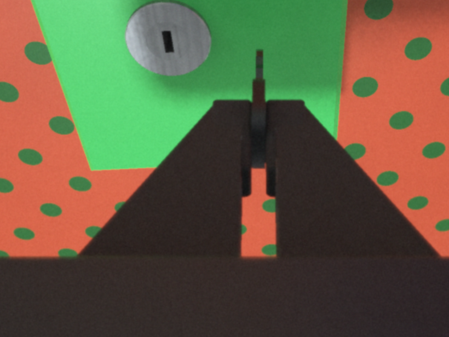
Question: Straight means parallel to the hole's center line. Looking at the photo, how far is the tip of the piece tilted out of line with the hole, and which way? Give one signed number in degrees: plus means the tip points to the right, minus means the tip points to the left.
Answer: 2.1°

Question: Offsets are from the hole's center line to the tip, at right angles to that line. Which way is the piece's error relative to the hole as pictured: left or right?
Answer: Right
